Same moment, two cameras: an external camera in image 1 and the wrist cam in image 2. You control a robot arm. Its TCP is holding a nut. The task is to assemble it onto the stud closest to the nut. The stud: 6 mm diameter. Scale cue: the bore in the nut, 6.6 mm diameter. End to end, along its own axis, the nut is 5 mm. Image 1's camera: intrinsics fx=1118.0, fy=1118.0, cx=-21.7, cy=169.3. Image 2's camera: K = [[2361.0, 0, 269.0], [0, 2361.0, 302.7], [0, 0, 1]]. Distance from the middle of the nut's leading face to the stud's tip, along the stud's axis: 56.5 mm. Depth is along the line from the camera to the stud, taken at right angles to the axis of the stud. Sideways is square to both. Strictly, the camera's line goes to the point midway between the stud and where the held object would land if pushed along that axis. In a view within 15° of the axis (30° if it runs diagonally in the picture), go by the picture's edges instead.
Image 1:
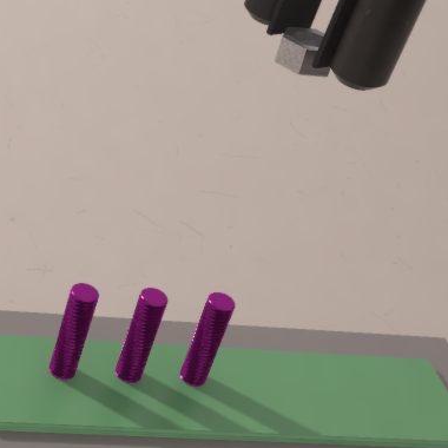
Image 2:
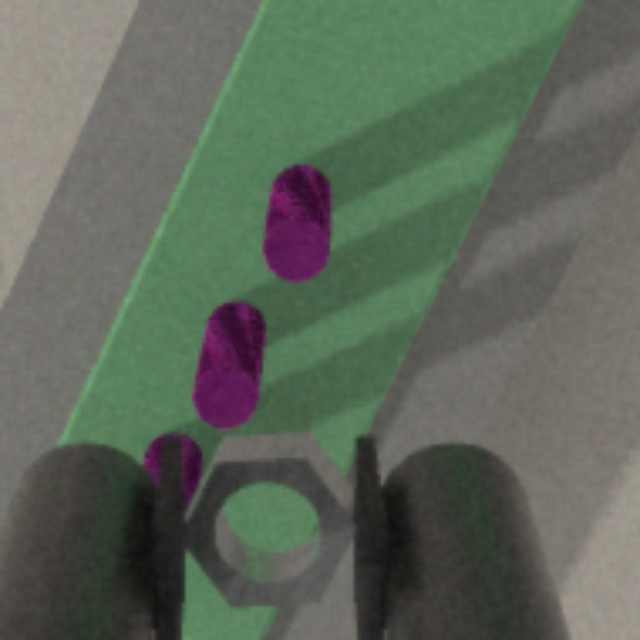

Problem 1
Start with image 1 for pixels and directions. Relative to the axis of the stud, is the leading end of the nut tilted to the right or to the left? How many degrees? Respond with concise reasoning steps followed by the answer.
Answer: Leading end at x=302, y=64
10 mm back along its center line: x=319, y=13
If it were straight, that would be at x=321, y=14
The difference has a component of 2.4 px to the left
At about 5.85 px/mm, that's 2.4 / 5.85 = 0.4 mm
Its back end leans asin(0.4 / 10) = 2° that way, so its leading end points to the right
Final answer: 2° right
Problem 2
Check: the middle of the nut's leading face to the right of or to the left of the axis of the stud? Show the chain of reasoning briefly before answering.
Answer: Leading end at x=302, y=64, stud at x=221, y=300
Gap along the axis ≈ 56.5 mm
Pushed straight on, it lands at x=213, y=302
Its miss has a component of 7.7 px to the left
Scale that way ≈ 4.94 px/mm
Offset = 7.7 / 4.94 = 1.6 mm
Final answer: left
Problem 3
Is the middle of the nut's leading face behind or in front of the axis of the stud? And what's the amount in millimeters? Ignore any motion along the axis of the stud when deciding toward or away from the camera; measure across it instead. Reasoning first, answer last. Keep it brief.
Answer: Image 1: leading end at x=302, y=64, stud at x=221, y=300
Image 2: leading end at x=274, y=504, stud at x=296, y=250
Let g be the gap along the axis, d the offset away from image 1's camera, and s the offset to the right in image 1
s ≈ -1.6 mm
In image 1 it looks 45.0 mm out along the axis: 0.81 g + 0.58 d = 45.0
In image 2 it looks 16.2 mm out along the axis: 0.25 g - 0.73 d - 0.63 s = 16.2
Solving: g = 56.6 mm, d = -1.4 mm
Final answer: 1.4 mm in front
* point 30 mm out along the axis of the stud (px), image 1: x=267, y=183
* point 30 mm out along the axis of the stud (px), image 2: x=287, y=349
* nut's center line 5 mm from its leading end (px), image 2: x=268, y=532
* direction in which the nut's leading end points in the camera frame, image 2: [0.08, -0.27, 0.96]
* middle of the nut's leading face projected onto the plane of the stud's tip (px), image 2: x=293, y=277
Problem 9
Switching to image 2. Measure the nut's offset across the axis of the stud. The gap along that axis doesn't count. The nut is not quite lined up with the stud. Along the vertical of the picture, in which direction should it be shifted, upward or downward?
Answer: Upward
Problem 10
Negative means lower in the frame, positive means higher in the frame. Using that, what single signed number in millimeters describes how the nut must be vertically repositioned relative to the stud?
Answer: +2.4 mm
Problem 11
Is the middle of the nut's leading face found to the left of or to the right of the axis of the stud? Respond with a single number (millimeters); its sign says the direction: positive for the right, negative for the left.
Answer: -0.2
